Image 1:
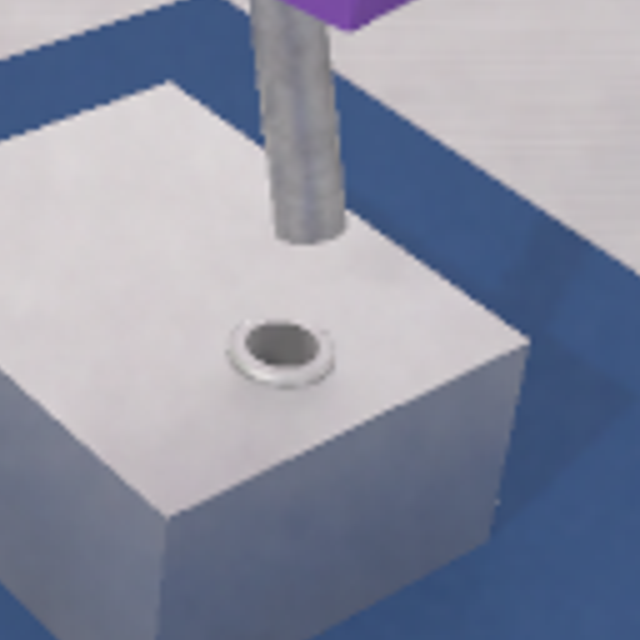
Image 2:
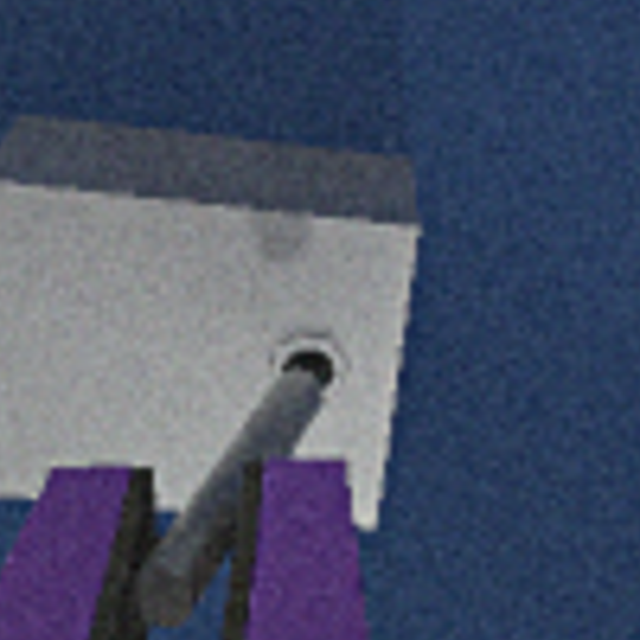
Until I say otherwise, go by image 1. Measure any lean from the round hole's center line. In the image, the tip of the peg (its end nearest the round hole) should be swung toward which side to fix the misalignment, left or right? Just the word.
left
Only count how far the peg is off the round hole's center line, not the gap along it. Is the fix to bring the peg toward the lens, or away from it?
Toward the lens, 2.7 mm.
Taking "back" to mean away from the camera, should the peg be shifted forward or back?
forward
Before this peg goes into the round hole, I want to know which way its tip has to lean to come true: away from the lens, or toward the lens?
Away from the lens
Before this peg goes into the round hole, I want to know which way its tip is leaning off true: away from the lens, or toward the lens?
Toward the lens
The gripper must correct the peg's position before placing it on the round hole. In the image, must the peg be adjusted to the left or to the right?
To the left
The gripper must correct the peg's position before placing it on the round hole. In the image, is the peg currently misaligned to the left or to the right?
To the right
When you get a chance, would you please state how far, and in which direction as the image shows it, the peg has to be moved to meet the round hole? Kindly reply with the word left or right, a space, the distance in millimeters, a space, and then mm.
left 1.2 mm
